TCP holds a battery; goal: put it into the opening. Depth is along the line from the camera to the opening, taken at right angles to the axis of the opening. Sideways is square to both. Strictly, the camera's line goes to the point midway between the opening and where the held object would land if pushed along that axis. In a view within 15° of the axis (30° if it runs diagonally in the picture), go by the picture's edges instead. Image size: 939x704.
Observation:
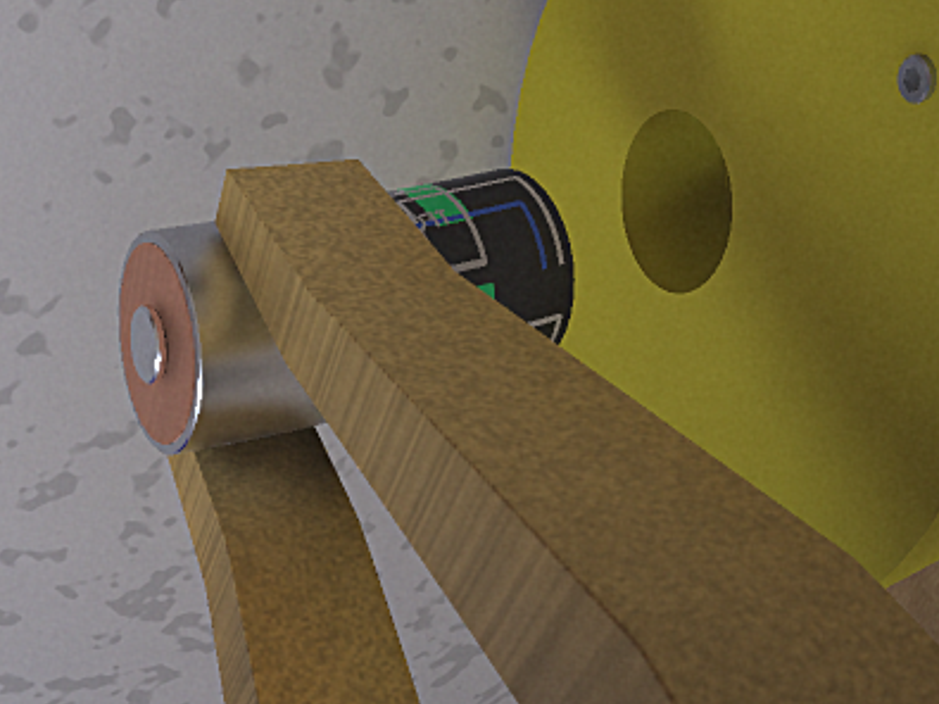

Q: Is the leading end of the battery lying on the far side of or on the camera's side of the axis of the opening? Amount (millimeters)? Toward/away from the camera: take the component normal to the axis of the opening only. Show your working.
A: Tip at [513, 269], opening at [673, 201]
Gap along the axis ≈ 34.7 mm
Pushed straight in, it lands at [712, 225]
Its miss has a component of 35.5 px towards the camera
Scale that way ≈ 4.35 px/mm
Offset = 35.5 / 4.35 = 8.2 mm
Answer: 8.2 mm to the camera's side
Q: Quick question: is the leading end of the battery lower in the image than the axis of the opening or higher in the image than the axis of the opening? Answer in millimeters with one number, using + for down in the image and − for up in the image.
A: 4.5
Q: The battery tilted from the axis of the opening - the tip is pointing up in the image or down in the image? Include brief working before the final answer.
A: Tip at [513, 269]
50 mm back along its center line: [153, 343]
If it were straight, that would be at [143, 323]
The difference has a component of 20.4 px down in the image
At about 8.62 px/mm, that's 20.4 / 8.62 = 2.4 mm
Its tail end leans asin(2.4 / 50) = 3° that way, so its tip points up in the image
Answer: Up
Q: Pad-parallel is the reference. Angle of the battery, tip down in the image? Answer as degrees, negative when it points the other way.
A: -2
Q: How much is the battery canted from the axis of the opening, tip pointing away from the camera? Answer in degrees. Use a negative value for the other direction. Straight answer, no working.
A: 4
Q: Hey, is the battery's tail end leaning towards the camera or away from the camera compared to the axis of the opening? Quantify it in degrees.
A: 4 deg towards
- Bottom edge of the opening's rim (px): [684, 293]
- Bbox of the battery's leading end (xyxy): [458, 168, 576, 368]
